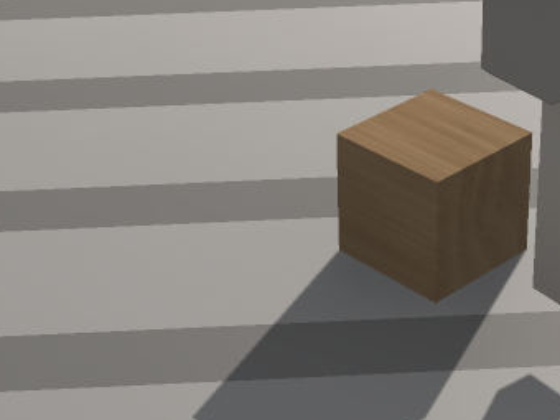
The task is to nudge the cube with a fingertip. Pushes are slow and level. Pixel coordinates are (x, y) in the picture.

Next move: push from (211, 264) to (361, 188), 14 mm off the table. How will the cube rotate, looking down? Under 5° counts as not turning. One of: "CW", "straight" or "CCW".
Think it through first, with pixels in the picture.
In the picture, it goes mostly right.
The center of mass is at (433, 192).
The push's line passes above the center of mass.
Pushing right, above the center of mass, turns it clockwise.
Answer: CW
